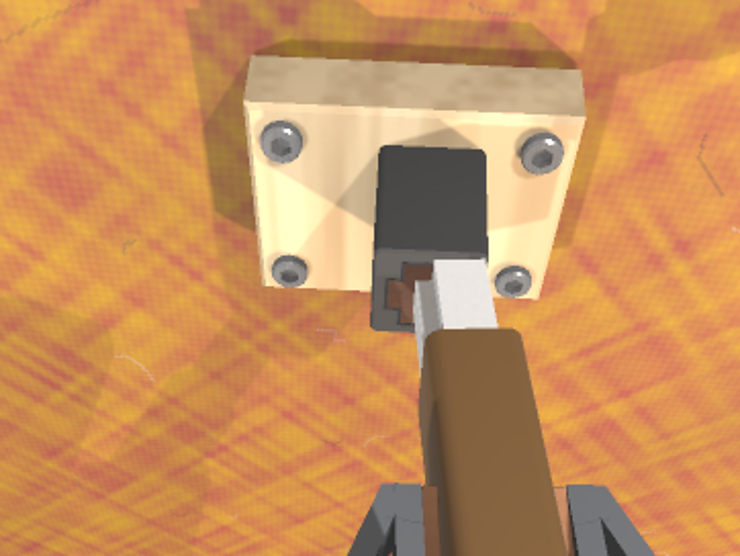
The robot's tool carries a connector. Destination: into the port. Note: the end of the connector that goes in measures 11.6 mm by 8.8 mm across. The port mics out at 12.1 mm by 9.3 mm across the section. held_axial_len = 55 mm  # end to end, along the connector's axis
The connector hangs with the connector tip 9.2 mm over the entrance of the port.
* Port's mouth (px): (426, 296)
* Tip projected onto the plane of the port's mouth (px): (454, 244)
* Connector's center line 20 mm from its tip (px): (471, 401)
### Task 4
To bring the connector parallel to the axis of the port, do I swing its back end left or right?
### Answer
Left
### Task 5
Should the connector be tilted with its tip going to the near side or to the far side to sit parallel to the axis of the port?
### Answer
Near side
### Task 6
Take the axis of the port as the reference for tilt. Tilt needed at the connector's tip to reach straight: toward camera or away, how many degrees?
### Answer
Toward, 6.2°
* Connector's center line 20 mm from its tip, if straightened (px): (454, 414)
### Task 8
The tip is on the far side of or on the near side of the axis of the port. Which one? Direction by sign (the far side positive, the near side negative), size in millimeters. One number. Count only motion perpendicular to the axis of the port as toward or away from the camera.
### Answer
-10
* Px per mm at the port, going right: 6.7
